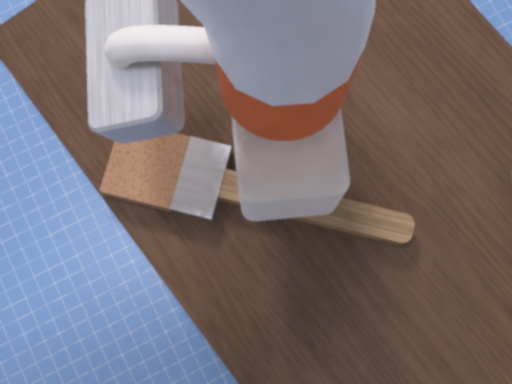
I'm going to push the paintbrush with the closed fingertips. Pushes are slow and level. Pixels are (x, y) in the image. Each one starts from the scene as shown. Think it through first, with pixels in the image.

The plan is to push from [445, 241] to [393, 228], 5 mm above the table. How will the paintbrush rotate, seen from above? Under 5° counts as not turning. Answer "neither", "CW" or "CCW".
Center of mass: [227, 186]
The line of the push goes through the center of mass.
That leaves almost no lever to turn it.
Answer: neither

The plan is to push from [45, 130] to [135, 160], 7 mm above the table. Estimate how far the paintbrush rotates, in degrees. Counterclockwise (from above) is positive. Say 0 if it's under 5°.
Center of mass: [227, 186]
Looking along the push, its line passes 3 mm right of the center of mass.
That leaves almost no lever to turn it.
Answer: 0
